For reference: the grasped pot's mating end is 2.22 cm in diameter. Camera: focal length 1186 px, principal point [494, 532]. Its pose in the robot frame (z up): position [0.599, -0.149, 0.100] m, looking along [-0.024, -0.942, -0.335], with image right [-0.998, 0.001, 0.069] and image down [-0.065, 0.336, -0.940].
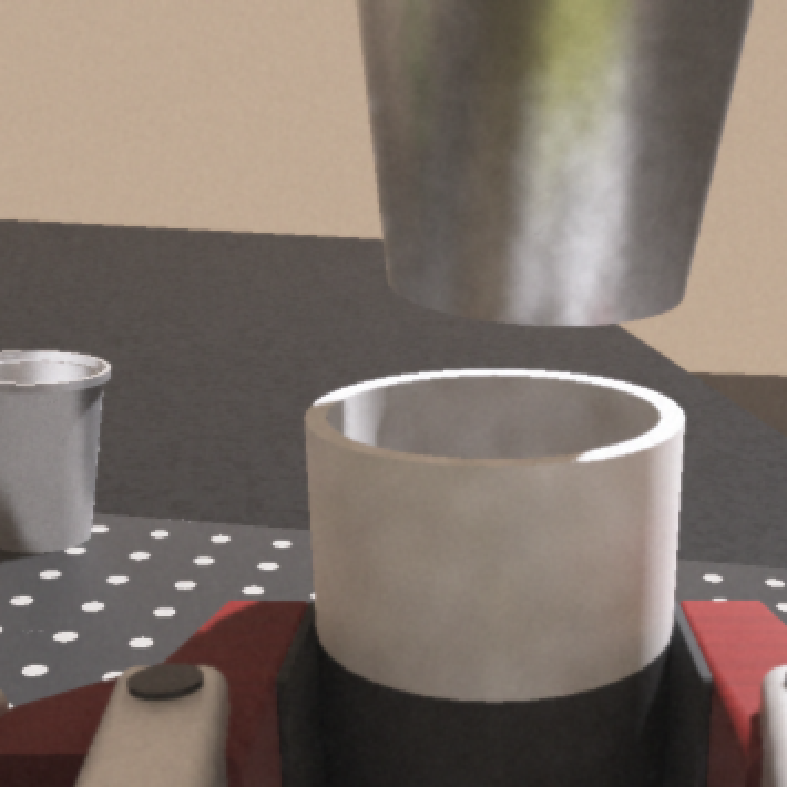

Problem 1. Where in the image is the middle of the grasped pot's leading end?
[535, 282]
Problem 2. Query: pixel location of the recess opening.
[494, 411]
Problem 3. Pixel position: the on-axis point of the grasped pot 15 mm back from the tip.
[548, 69]
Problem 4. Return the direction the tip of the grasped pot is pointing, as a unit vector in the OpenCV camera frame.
[-0.04, 0.89, 0.45]
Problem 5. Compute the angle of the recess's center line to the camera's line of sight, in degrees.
75.6 deg
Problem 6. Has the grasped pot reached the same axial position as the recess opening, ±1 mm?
no
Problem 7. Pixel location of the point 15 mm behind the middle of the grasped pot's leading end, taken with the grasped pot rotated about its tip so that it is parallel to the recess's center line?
[538, 68]
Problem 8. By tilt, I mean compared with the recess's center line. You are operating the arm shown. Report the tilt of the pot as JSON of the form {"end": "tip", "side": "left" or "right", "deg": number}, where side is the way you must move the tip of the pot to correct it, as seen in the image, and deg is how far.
{"end": "tip", "side": "right", "deg": 2.6}
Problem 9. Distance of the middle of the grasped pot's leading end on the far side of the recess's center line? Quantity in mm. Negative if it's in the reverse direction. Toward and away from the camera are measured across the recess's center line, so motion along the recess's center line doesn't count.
+4
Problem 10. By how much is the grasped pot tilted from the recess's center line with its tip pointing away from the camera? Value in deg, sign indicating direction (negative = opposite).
+6.2
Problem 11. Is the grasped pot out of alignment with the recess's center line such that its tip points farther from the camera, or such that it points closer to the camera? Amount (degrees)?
farther, 6.2 deg
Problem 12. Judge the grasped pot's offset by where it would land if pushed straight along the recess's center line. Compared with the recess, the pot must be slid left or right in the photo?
Left
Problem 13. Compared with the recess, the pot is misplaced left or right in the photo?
Right
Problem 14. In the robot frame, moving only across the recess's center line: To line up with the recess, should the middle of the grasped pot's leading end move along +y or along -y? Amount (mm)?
+y, 3 mm
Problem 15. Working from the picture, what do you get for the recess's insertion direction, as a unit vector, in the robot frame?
[-0.07, -0.01, -1.00]
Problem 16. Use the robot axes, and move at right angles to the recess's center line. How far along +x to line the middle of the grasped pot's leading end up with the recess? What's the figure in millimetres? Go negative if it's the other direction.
+3
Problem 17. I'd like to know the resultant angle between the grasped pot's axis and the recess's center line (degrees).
6.7 deg
